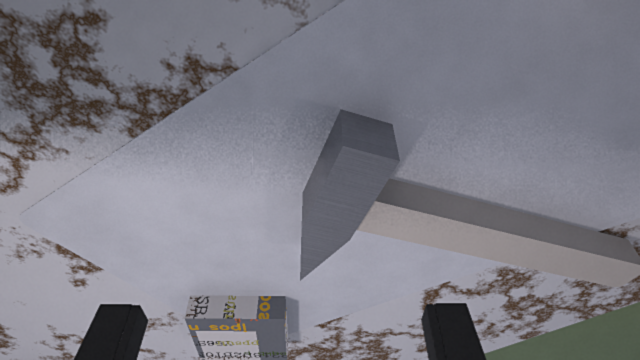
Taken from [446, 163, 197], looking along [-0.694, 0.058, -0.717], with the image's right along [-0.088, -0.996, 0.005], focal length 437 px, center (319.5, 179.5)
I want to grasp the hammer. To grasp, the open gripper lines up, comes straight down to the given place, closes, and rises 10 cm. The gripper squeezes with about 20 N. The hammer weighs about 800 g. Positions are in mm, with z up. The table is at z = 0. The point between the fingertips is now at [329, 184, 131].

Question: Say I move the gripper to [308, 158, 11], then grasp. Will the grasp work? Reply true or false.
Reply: false

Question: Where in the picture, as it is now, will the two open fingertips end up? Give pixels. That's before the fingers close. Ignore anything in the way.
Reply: [273, 121] and [431, 121]
